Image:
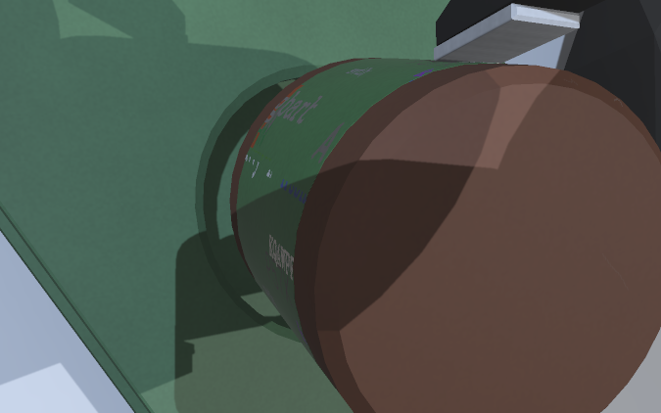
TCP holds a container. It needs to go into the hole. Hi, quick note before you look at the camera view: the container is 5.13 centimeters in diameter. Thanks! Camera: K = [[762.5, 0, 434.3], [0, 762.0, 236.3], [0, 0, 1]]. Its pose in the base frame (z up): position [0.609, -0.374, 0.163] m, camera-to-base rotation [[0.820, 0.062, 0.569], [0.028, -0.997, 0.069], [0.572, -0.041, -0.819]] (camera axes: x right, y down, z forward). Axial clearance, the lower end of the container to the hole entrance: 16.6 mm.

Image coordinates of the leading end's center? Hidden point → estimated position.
(366, 197)

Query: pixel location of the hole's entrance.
(335, 204)

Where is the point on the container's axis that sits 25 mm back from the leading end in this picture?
(419, 225)

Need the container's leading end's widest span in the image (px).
251

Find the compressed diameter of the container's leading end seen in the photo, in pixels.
233

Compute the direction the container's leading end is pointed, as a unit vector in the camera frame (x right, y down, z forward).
[-0.41, -0.22, 0.88]

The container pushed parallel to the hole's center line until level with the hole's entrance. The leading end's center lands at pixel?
(326, 203)

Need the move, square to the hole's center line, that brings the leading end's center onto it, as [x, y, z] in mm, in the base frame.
[1.9, 0.0, 0.0]

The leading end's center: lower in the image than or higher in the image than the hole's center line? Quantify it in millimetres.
0.4 mm higher

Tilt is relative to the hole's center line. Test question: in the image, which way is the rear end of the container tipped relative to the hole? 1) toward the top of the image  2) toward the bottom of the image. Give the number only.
2

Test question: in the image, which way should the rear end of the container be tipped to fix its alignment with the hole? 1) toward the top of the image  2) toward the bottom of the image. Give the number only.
1

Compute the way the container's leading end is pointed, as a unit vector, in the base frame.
[0.15, 0.27, -0.95]

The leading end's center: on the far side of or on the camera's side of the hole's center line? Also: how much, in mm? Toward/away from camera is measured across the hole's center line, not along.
1.9 mm to the camera's side

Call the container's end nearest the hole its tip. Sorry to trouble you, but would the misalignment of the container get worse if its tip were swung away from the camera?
Yes

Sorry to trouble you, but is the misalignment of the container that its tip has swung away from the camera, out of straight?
Yes
